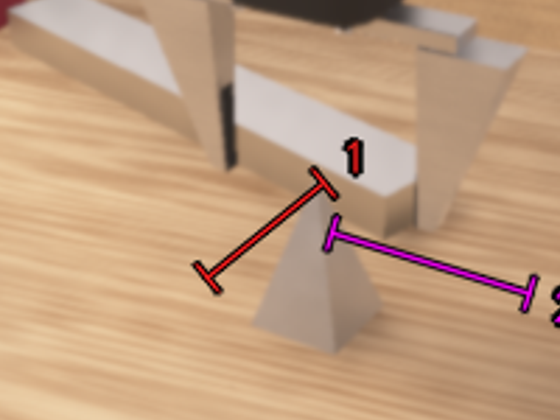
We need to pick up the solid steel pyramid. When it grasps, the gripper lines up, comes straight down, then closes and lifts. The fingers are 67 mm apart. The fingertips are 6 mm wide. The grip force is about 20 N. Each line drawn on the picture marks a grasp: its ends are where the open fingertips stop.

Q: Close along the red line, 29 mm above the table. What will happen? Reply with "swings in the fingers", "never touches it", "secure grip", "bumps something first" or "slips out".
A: never touches it
